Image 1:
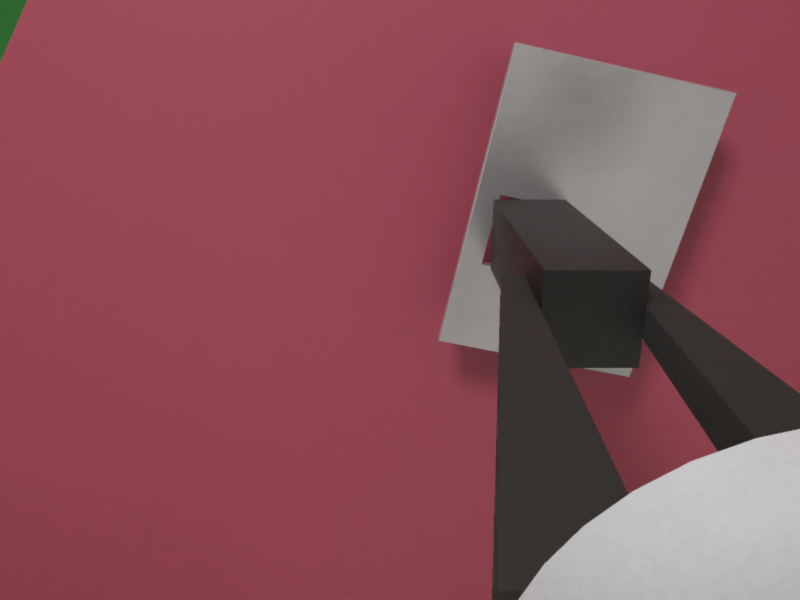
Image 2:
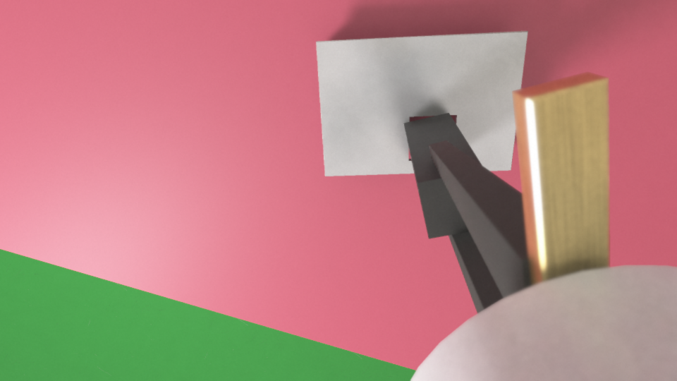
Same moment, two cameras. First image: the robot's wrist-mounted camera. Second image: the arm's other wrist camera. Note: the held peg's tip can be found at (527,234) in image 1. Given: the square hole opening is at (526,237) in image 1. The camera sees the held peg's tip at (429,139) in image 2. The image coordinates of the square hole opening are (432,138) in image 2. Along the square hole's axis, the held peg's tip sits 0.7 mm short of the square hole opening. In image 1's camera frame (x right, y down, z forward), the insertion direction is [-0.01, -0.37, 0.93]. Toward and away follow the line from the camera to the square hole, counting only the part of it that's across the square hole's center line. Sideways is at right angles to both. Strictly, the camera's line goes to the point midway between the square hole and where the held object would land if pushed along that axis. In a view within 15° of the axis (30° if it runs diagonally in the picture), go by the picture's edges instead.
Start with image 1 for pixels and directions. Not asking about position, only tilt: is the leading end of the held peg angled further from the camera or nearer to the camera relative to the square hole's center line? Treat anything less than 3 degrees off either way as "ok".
ok
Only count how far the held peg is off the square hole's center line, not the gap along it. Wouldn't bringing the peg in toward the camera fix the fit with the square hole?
No
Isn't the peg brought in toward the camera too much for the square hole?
Yes
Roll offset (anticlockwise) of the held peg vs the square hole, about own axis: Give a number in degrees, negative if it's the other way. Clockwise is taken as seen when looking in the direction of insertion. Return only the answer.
12
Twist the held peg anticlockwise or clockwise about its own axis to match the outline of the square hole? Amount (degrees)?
Clockwise, 12 degrees
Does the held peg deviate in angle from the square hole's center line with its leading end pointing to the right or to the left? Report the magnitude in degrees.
Left, 2 degrees
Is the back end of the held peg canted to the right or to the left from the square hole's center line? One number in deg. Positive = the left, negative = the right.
-2
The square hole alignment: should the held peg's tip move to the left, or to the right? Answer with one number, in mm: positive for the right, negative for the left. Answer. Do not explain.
-0.9
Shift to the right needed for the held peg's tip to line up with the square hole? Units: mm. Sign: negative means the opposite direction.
-0.9
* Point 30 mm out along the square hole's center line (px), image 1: (542,264)
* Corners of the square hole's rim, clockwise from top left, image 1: (500,194), (571,209), (550,278), (481,264)
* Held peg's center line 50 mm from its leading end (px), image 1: (559,277)
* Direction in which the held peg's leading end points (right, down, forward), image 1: [-0.01, -0.33, 0.94]
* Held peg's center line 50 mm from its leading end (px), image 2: (442,172)
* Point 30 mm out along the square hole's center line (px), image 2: (441,156)
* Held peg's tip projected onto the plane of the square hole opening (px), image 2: (429,138)
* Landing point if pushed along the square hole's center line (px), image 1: (526,233)
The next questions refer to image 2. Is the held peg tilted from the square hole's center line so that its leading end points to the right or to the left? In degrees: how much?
Right, 2 degrees
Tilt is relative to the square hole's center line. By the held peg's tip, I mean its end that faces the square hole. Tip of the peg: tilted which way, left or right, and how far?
2° to the right
